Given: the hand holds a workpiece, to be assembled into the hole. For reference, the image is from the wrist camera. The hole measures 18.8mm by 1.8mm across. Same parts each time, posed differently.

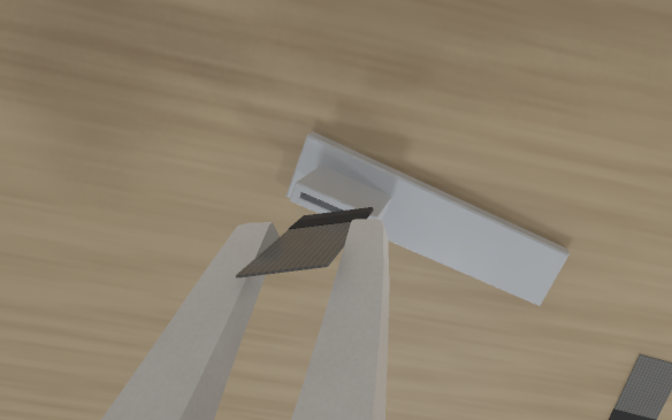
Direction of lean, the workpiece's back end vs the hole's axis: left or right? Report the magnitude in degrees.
0.0°
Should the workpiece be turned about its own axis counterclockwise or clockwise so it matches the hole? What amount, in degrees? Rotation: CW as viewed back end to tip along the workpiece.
Clockwise, 33.5°
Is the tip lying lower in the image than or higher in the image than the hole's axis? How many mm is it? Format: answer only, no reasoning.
Higher, 2 mm
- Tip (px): (338, 212)
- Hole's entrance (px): (333, 209)
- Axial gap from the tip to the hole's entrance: 11 mm

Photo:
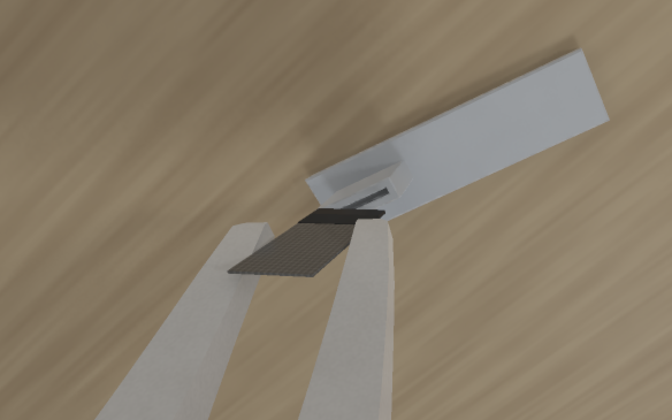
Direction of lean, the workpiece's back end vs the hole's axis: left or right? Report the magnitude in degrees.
Left, 9.8°
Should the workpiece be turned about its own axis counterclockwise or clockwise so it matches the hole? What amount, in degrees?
Counterclockwise, 23.0°
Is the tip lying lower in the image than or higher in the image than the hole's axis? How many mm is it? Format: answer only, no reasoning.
0 mm
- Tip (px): (351, 210)
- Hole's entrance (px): (356, 205)
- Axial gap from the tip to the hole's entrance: 4 mm

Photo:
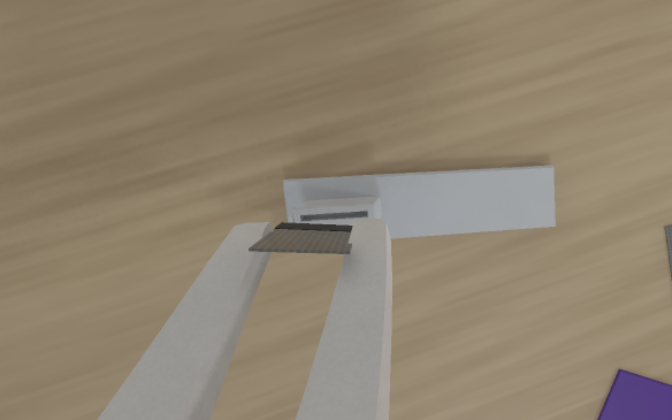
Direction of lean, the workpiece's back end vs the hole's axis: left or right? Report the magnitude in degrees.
Right, 5.0°
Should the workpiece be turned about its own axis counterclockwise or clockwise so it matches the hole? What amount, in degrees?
Counterclockwise, 7.6°
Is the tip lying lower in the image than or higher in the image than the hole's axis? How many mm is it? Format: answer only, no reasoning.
0 mm
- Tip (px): (320, 225)
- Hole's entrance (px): (334, 216)
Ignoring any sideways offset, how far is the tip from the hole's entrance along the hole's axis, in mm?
Can't tell exactly from nearly end-on: roughly 6 to 23 mm. A side view would settle it.

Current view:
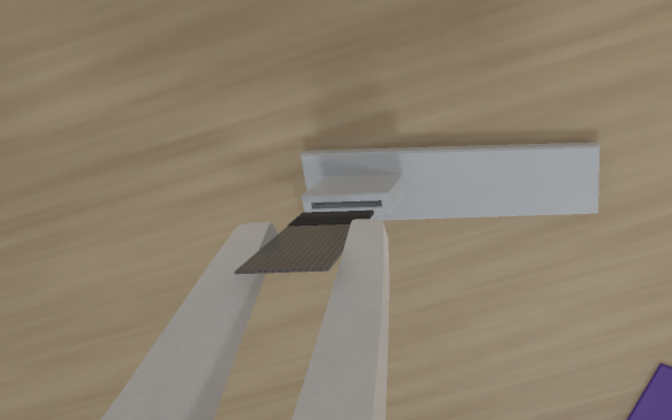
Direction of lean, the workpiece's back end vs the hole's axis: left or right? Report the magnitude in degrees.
0.0°
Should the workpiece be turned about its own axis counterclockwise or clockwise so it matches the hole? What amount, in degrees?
0.0°
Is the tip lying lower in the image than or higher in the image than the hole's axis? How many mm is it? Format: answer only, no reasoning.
0 mm
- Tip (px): (338, 212)
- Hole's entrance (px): (346, 204)
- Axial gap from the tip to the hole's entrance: 7 mm

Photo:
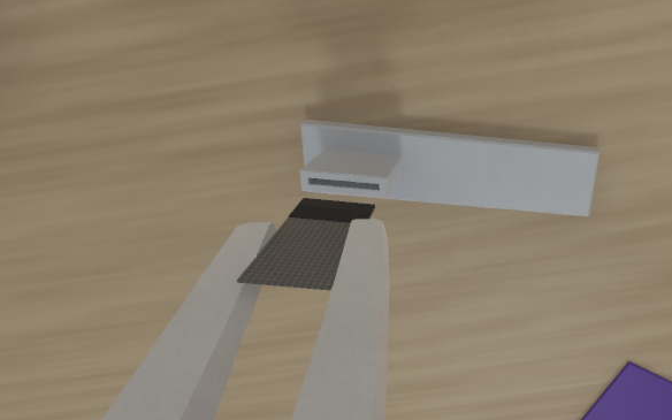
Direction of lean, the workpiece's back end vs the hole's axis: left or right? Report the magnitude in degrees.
Left, 0.9°
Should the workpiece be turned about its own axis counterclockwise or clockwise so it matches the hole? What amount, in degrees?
Counterclockwise, 0.3°
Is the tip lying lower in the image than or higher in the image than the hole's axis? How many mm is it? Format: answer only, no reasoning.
Lower, 1 mm
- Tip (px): (339, 202)
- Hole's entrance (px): (343, 184)
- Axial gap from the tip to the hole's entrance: 10 mm

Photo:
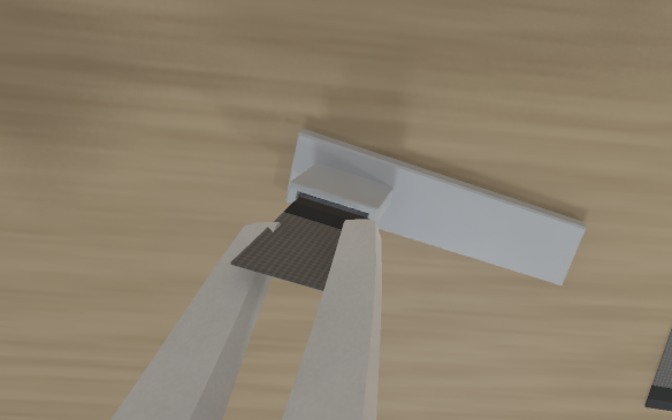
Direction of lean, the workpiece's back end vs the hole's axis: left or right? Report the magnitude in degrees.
0.0°
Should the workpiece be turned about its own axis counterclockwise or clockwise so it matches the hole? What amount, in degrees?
Counterclockwise, 0.6°
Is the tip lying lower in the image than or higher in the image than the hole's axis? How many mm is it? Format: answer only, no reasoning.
0 mm
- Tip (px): (334, 209)
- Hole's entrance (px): (332, 205)
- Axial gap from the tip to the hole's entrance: 4 mm

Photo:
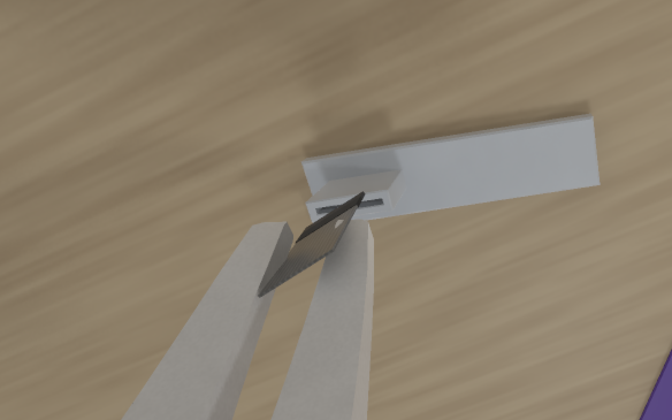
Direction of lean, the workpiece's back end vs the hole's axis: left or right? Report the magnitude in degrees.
Right, 5.4°
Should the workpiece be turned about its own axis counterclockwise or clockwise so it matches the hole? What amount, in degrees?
Clockwise, 22.2°
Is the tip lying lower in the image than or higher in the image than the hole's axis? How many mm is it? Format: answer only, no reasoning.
Higher, 2 mm
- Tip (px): (335, 210)
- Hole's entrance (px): (349, 206)
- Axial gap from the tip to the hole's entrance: 10 mm

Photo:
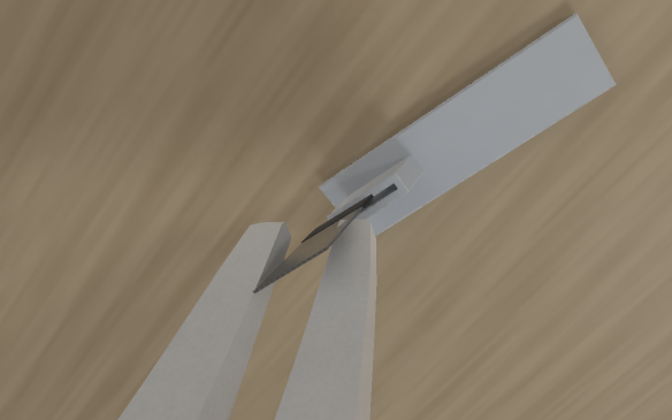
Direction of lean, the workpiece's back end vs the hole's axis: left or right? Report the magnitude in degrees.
Right, 2.0°
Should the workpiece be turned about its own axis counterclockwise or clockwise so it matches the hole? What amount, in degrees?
Counterclockwise, 1.7°
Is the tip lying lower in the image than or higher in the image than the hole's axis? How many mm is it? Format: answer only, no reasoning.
Lower, 1 mm
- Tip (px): (344, 212)
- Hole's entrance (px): (367, 204)
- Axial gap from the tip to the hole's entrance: 3 mm
